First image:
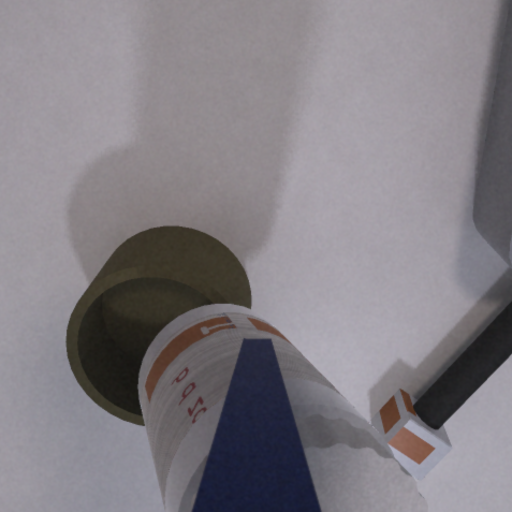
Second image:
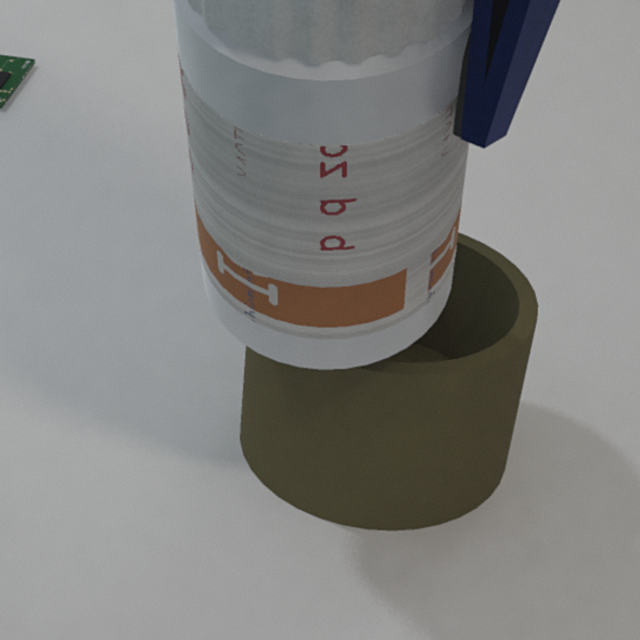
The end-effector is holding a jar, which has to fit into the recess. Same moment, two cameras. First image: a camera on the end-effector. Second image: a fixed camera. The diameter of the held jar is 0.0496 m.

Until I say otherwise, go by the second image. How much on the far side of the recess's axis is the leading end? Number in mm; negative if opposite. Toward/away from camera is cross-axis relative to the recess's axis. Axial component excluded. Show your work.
The second image: leading end at (327, 273), recess at (394, 289)
The first image: leading end at (215, 376), recess at (155, 350)
Let g be the gap along the axis, d the offset away from the second image's camera, and s the offset to the right in the second image
s ≈ -14.1 mm
In the second image it looks 1.5 mm out along the axis: 0.85 g + 0.53 d + 0.01 s = 1.5
In the first image it looks 21.0 mm across the axis (right is positive): -0.57 d - 0.82 s = 21.0
Solving: g = 12.3 mm, d = -16.6 mm
Answer: -16.6
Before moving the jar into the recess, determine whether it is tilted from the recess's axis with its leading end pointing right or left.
Right
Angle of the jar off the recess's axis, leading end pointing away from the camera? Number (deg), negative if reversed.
+20
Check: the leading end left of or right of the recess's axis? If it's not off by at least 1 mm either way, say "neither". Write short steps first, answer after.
Leading end at (327, 273), recess at (394, 289)
Gap along the axis ≈ 12.3 mm
Pushed straight in, it lands at (321, 324)
Its miss has a component of 67.2 px left
Scale that way ≈ 4.78 px/mm
Offset = 67.2 / 4.78 = 14.1 mm
Answer: Left
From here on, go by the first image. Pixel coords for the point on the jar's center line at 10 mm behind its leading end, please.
(222, 389)
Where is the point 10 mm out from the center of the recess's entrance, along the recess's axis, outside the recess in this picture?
(149, 365)
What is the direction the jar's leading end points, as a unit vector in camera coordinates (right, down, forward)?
[-0.27, -0.13, 0.95]
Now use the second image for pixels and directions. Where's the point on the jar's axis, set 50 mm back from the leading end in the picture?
(328, 90)
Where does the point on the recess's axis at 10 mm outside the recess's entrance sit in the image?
(399, 249)
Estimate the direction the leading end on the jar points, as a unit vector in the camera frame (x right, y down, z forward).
[0.03, 0.56, 0.83]
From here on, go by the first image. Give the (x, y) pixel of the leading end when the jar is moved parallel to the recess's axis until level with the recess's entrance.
(219, 357)
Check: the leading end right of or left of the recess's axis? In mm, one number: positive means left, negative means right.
-21.4
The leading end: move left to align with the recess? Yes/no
Yes
